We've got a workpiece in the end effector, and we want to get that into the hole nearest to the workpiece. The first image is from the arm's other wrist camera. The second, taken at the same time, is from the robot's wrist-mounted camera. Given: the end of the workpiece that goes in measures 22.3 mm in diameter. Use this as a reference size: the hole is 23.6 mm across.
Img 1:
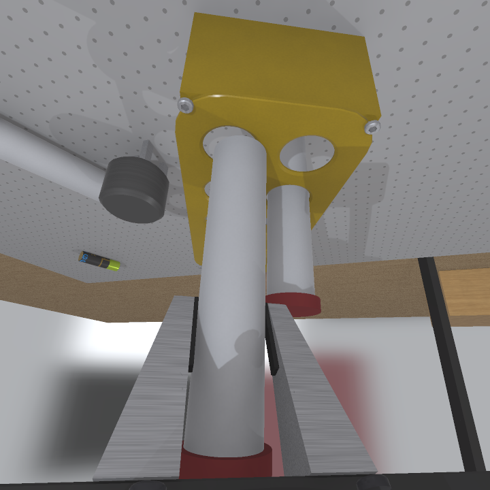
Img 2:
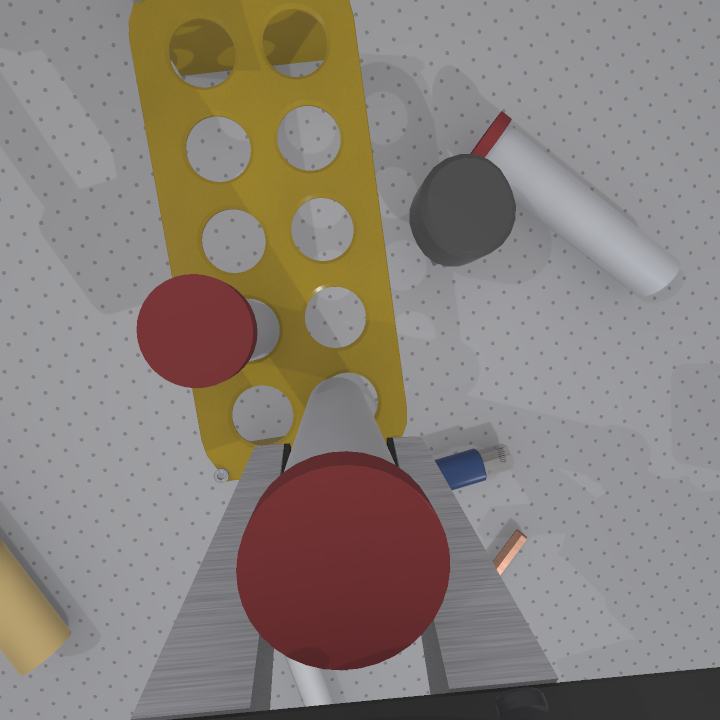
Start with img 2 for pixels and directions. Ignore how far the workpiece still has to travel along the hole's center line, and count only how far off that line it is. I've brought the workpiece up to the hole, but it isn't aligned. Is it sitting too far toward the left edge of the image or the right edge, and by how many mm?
The left edge, 4.3 mm
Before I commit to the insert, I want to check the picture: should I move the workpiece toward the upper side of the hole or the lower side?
Move it toward the upper side in the picture.
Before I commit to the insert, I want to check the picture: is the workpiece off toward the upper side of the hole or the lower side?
It's off toward the lower side in the picture.
